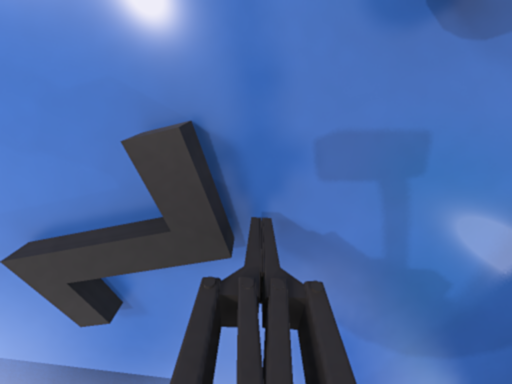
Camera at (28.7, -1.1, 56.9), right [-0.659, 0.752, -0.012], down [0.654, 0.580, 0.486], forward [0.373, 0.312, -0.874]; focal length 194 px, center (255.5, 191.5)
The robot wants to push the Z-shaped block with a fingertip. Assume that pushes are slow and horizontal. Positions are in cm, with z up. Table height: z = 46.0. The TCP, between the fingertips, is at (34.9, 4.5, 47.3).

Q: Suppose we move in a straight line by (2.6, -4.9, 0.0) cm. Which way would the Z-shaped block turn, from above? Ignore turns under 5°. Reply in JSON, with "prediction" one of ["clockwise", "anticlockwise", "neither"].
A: {"prediction": "anticlockwise"}
